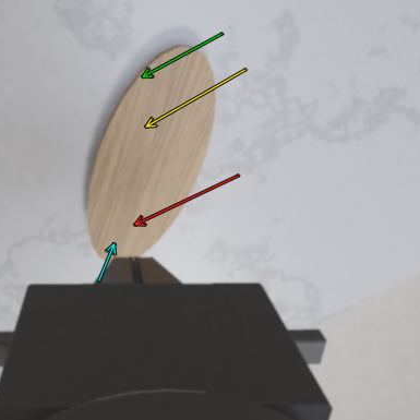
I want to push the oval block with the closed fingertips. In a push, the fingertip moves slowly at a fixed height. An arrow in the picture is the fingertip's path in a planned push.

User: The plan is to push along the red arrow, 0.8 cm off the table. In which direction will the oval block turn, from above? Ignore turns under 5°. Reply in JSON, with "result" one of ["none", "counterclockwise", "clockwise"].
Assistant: {"result": "clockwise"}
